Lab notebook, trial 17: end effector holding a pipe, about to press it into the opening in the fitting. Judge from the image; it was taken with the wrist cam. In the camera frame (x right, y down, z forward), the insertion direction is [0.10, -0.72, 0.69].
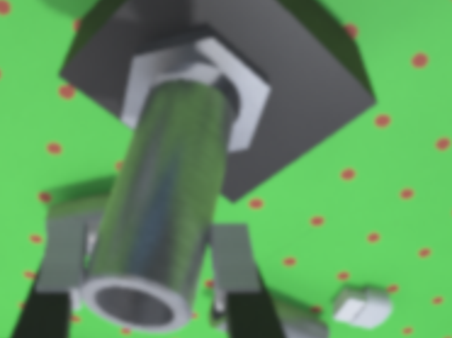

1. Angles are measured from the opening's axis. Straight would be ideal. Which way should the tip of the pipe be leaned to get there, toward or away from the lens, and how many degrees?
Away from the lens, 9°

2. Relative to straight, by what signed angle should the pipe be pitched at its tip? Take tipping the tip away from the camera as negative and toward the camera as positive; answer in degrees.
-9°

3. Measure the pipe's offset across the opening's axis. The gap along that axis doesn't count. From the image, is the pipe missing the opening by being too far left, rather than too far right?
Yes

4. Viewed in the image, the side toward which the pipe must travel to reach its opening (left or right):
Right

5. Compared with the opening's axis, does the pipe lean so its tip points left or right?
right

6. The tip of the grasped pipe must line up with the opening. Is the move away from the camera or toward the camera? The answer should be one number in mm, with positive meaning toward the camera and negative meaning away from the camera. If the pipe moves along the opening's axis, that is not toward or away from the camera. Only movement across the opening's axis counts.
-5
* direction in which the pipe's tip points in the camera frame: [0.23, -0.80, 0.55]
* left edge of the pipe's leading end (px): (143, 105)
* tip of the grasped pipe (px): (188, 113)
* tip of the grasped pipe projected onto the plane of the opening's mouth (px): (190, 93)
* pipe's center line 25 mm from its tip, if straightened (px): (184, 162)
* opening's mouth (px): (193, 104)
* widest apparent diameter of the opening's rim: 96 px
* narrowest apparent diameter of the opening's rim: 78 px
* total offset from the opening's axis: 5 mm
